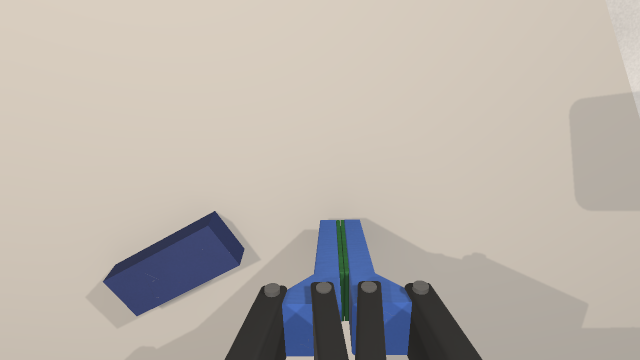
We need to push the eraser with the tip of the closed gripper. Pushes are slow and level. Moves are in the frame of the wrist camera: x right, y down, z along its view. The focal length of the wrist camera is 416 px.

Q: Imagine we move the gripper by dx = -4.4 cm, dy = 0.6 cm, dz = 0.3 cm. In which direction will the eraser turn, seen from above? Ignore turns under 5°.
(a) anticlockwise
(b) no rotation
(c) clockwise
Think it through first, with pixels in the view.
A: The push goes from (340, 242) to (232, 256).
In the view, it goes mostly left.
The center of mass is at (175, 264).
The push's line passes through the center of mass.
Pushing left, through the center of mass, slides it with almost no turn.
Answer: b
